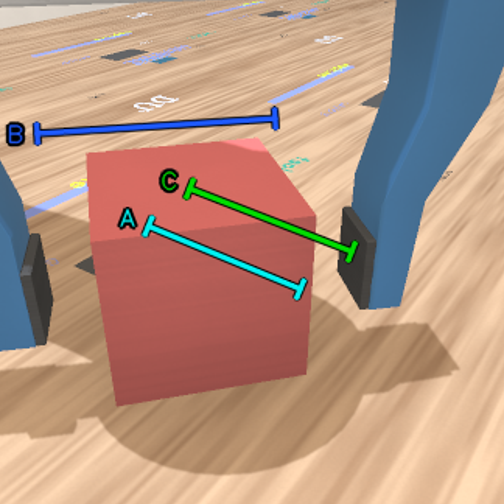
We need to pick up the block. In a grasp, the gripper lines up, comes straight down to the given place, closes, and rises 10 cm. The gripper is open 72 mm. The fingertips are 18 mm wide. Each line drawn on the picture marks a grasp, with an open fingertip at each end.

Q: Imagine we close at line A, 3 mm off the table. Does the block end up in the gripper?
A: No.
